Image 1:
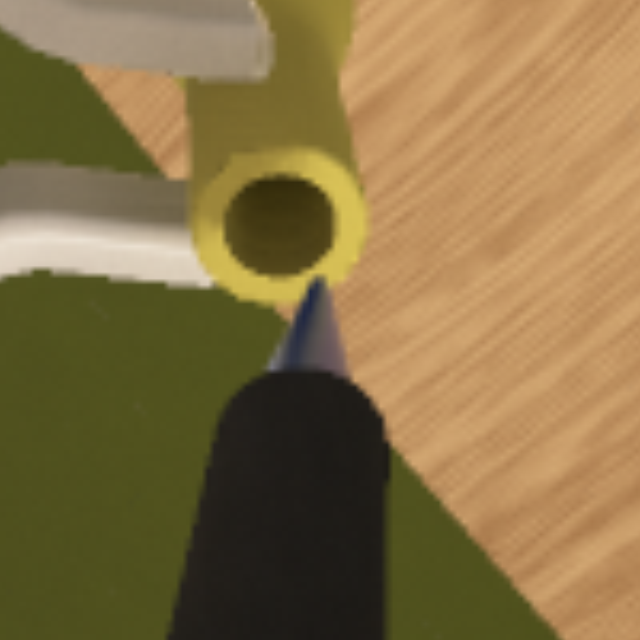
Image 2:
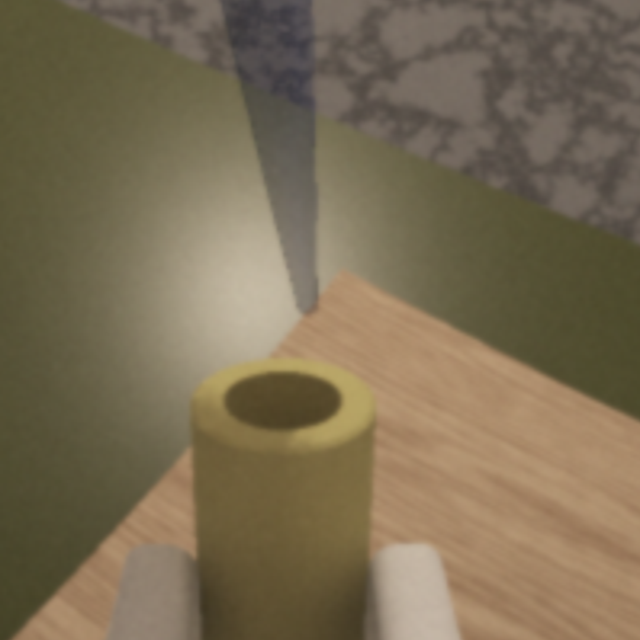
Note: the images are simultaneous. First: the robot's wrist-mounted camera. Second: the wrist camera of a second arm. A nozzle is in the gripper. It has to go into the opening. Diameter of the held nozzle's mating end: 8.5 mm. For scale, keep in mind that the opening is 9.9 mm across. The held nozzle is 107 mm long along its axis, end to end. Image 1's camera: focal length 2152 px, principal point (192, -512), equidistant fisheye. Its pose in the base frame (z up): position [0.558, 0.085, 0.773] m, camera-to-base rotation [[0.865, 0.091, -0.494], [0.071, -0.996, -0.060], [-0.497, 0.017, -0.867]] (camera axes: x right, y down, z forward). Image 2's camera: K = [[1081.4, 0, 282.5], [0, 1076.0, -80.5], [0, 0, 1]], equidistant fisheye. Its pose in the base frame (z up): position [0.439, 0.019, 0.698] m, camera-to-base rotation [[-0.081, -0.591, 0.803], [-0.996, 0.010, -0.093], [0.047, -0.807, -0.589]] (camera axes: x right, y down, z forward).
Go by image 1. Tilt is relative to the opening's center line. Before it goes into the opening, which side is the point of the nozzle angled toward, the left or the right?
It's angled toward the right.
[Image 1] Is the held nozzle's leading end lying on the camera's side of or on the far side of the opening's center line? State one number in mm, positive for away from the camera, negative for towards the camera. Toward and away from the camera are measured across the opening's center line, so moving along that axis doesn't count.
3
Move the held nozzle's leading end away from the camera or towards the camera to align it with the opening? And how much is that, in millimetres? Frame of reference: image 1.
3 mm towards
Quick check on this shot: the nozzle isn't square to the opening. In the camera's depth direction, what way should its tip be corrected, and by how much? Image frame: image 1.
Toward the camera, 8.6°
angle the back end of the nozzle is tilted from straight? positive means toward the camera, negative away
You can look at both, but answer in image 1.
+8.6°
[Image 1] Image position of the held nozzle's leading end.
(319, 285)
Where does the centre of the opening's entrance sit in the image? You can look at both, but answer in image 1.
(280, 226)
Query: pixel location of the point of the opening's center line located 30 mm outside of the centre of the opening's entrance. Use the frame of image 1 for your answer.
(300, 384)
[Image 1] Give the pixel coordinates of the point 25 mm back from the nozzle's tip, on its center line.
(308, 383)
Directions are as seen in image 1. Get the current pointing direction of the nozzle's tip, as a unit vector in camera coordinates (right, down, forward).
[0.09, 0.08, 0.99]
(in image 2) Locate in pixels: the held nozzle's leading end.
(307, 309)
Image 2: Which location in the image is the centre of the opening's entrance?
(283, 399)
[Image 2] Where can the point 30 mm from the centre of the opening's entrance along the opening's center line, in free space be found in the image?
(283, 51)
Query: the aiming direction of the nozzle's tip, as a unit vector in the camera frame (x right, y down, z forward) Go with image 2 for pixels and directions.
[0.12, 0.97, 0.22]
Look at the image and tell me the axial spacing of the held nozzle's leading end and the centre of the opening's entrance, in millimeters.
7
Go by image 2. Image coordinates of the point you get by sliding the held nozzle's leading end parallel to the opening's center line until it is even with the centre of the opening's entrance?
(307, 379)
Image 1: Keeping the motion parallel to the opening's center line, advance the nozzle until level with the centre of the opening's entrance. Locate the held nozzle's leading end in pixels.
(313, 253)
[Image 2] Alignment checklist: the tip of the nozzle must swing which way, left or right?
left
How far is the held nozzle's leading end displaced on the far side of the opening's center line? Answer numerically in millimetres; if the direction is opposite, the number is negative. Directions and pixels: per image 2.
3
